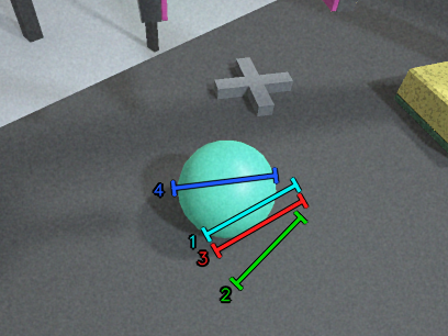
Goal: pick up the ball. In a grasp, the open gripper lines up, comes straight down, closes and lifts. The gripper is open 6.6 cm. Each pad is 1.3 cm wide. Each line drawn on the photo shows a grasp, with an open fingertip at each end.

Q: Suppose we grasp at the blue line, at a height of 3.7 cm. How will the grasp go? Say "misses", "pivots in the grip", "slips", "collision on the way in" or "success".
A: success
